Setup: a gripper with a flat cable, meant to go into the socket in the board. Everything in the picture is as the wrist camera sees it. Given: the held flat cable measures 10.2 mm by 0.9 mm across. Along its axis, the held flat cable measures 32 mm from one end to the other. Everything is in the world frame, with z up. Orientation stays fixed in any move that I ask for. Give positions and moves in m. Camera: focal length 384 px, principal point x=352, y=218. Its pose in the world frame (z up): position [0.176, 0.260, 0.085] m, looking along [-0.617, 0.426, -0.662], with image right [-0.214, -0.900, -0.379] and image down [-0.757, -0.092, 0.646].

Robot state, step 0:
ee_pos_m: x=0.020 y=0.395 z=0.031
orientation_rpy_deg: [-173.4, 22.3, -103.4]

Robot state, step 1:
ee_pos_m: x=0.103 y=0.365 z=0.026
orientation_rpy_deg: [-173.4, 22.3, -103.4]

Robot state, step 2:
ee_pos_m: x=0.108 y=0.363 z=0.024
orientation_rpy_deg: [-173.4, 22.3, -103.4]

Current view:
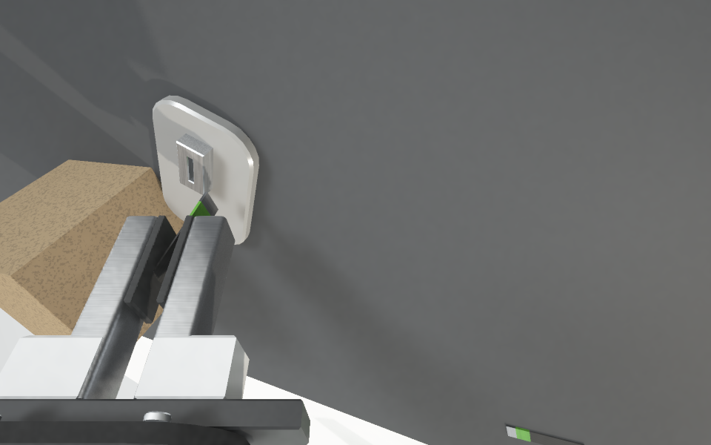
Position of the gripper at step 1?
x=0.103 y=0.365 z=0.026
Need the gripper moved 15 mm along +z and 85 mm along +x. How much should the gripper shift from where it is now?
x=0.085 y=0.000 z=0.015
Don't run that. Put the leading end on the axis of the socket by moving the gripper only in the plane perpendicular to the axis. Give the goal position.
x=0.119 y=0.367 z=0.024
